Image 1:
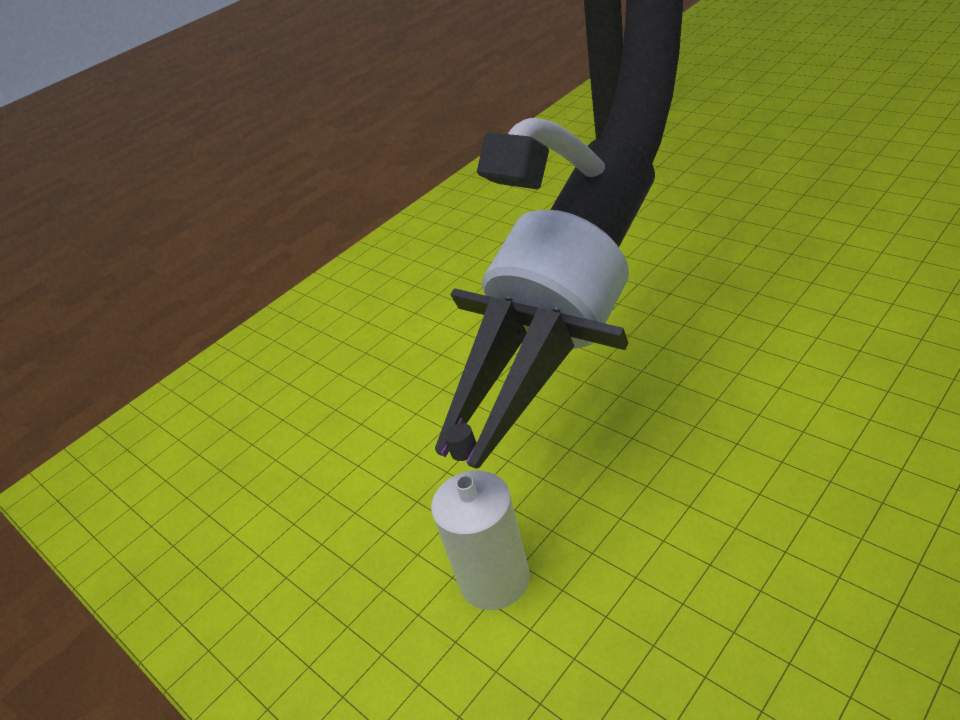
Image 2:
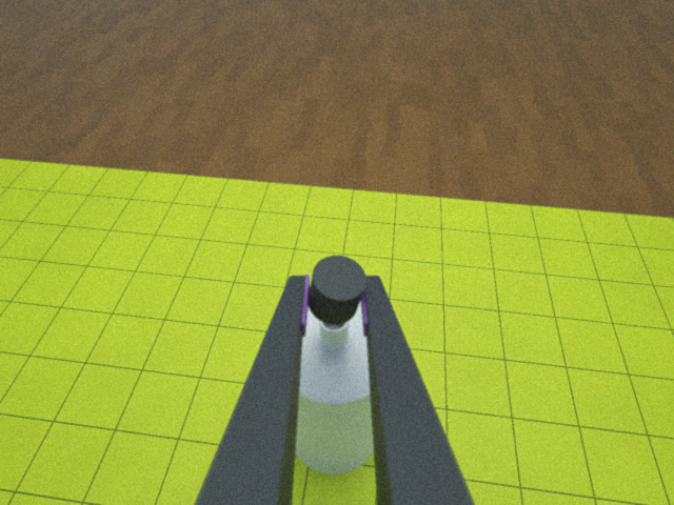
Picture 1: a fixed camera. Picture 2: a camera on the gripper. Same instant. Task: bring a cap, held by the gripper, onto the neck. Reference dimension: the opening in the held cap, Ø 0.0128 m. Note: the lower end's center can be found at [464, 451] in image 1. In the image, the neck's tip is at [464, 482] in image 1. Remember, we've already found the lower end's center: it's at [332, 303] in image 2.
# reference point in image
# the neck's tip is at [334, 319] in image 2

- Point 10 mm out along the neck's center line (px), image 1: [461, 471]
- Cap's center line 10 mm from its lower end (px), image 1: [459, 438]
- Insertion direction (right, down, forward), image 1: [0.19, 0.74, 0.64]
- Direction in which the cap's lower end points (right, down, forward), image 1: [0.27, 0.80, 0.54]
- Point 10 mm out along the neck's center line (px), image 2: [334, 303]
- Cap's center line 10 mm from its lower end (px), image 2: [337, 285]
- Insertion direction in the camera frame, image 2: [0.00, 0.67, 0.74]
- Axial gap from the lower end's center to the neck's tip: 20.0 mm
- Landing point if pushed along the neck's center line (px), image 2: [332, 335]
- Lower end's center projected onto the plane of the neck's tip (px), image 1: [471, 474]

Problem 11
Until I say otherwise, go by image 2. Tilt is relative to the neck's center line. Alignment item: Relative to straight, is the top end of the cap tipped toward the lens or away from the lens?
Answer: The top end is tipped 3° toward the lens.

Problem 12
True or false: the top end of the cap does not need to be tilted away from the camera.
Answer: False

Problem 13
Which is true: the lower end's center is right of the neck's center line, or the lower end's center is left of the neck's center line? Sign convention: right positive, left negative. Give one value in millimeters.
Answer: -0.4

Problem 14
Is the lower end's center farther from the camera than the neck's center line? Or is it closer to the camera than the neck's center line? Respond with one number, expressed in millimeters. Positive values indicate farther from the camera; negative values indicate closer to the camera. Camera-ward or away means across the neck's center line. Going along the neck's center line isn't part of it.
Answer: -6.9

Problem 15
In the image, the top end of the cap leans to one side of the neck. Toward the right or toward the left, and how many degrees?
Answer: Toward the right, 8°

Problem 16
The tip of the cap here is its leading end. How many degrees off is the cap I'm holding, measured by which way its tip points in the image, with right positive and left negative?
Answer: -8°

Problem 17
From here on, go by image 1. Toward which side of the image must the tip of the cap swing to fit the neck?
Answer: Left

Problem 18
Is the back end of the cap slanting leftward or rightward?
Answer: It slants leftward.
